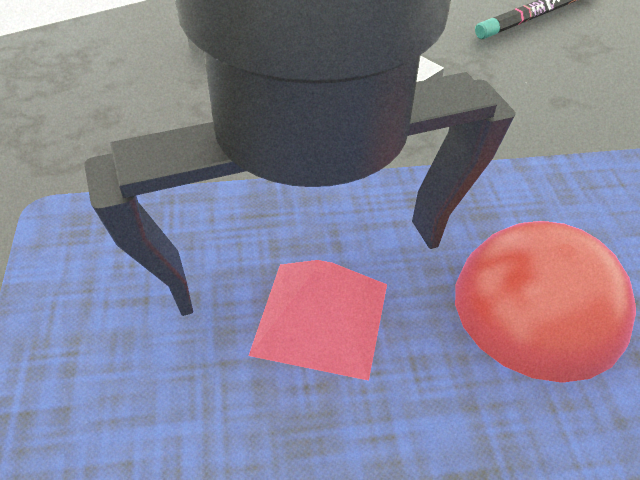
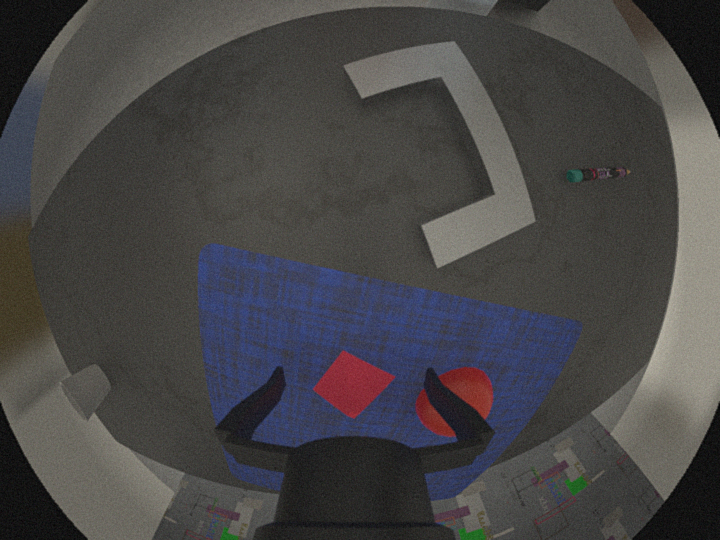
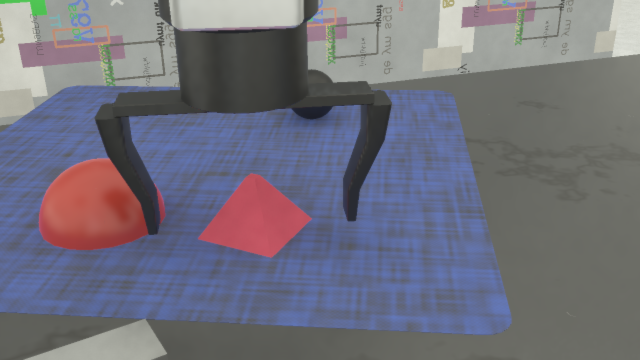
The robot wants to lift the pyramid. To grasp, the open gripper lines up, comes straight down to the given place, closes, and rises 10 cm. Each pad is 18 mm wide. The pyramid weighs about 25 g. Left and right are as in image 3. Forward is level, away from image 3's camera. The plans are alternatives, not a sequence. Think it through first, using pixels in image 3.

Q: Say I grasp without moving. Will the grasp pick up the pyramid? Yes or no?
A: Open fingertips: [159, 226] and [345, 213]
Their height above the table: 15 mm
Way in: clear.
The fingers overlap it by 13 mm from their tips.
They meet a corner or a slope.
That's too steep for friction to hold.
Answer: No

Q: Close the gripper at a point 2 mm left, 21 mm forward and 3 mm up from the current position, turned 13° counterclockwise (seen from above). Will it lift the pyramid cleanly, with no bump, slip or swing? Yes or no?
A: Open fingertips: [163, 212] and [335, 183]
Their height above the table: 18 mm
Way in: clear.
The fingers overlap it by 15 mm from their tips.
They meet a corner or a slope.
That's too steep for friction to hold.
Answer: No
